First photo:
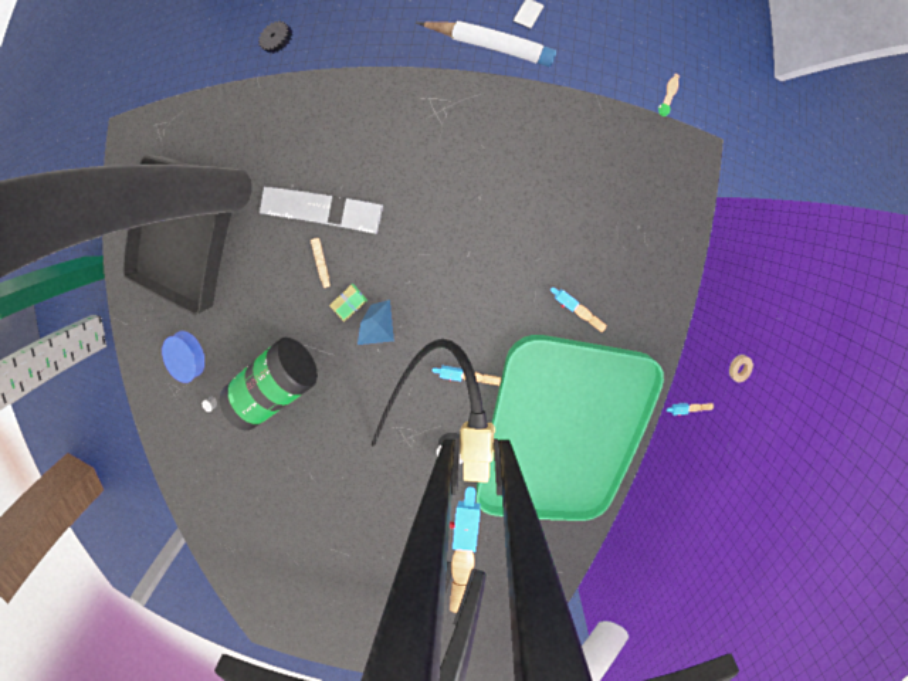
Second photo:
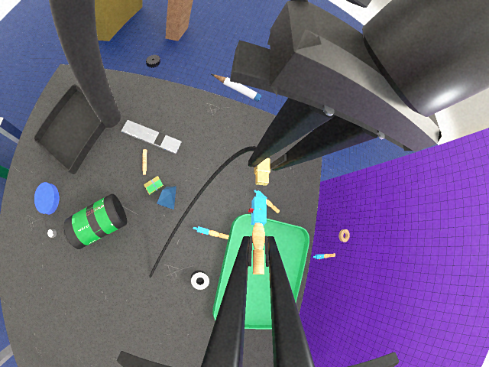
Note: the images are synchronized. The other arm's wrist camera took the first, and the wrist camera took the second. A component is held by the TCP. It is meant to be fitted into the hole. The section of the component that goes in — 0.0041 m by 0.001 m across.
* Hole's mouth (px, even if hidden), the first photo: (476, 477)
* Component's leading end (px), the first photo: (471, 487)
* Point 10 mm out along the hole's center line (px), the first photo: (476, 496)
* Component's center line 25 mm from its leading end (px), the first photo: (465, 537)
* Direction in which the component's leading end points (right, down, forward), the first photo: [0.10, -0.99, 0.03]
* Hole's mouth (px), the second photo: (262, 183)
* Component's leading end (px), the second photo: (258, 191)
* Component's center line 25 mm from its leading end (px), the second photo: (258, 217)
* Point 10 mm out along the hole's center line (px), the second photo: (262, 194)
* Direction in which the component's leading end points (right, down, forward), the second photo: [0.01, -0.83, 0.56]
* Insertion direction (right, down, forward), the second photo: [0.00, -0.93, 0.37]
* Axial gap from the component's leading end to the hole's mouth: 6.4 mm
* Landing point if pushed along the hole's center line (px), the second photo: (258, 184)
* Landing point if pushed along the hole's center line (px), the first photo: (471, 475)
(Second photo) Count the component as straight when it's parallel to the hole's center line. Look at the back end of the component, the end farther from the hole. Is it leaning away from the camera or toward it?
Toward it
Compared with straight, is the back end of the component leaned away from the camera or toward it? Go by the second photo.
Toward the camera
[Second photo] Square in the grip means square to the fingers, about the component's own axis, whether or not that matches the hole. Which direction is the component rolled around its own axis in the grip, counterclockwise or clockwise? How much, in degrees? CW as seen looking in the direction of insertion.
Can't tell exactly from this view: somewhere between 31 degrees clockwise and 28 degrees counterclockwise. I'd look again from closer, or from another side.
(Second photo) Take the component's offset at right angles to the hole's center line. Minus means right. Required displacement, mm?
-2.8 mm
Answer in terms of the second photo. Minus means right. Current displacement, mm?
2.8 mm
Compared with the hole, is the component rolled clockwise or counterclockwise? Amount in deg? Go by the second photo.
Unclear from this view: somewhere between 19 degrees clockwise and 39 degrees counterclockwise. A closer look or another angle would help.
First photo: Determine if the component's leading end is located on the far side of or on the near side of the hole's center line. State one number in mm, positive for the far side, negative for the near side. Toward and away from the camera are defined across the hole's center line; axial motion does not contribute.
+1.8
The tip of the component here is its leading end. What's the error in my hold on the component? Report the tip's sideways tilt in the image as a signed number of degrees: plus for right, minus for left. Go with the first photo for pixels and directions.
5°
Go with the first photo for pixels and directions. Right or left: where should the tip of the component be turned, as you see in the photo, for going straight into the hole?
left
